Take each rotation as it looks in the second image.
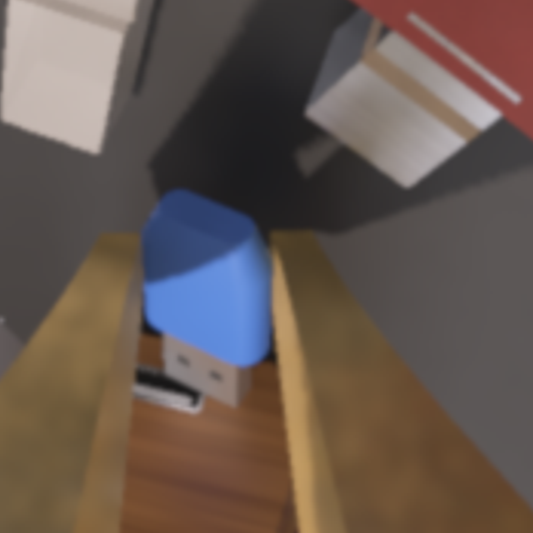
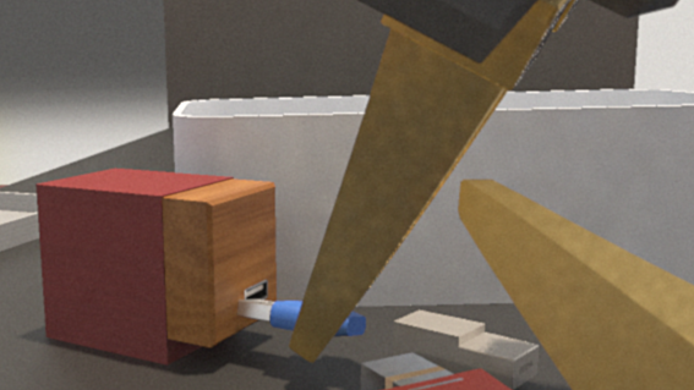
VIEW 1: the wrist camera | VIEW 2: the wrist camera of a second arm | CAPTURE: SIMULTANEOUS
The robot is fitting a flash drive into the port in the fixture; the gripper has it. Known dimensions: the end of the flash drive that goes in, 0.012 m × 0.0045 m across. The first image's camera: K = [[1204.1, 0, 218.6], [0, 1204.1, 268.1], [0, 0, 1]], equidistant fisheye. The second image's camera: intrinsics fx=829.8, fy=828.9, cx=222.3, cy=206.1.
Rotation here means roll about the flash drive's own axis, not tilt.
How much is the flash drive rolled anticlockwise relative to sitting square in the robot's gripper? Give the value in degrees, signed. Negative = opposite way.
-32

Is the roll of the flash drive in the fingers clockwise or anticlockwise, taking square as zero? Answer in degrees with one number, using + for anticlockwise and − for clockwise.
-32
